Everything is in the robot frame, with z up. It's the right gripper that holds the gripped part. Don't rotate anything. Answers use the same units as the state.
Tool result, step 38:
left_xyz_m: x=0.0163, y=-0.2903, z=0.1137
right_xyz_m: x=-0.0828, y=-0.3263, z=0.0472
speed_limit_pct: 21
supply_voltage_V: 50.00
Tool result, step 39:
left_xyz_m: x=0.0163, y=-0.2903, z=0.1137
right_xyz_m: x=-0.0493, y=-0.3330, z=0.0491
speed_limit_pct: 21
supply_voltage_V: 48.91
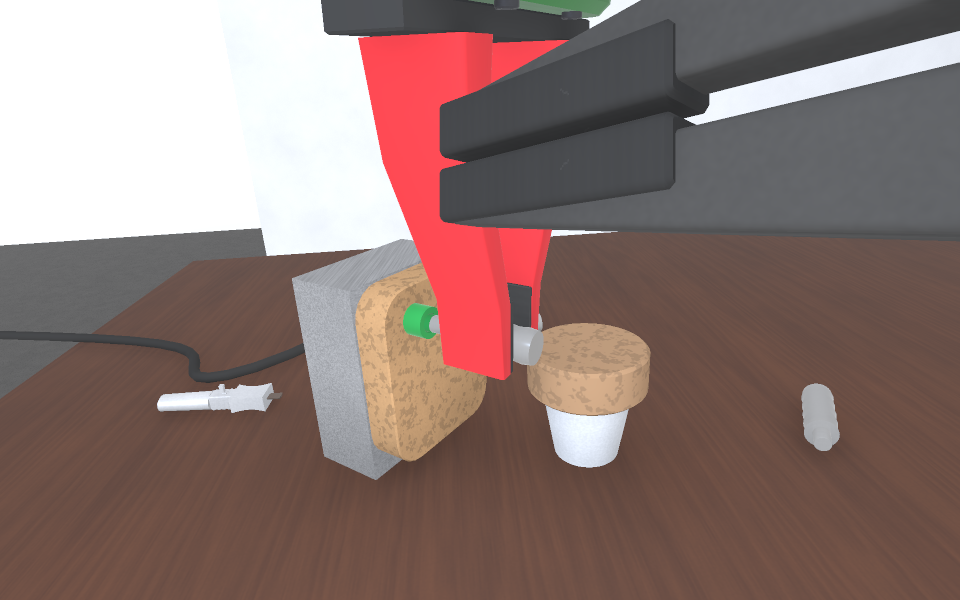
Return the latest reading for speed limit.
21%
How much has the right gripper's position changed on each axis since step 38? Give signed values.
x=0.0335, y=-0.0067, z=0.0019
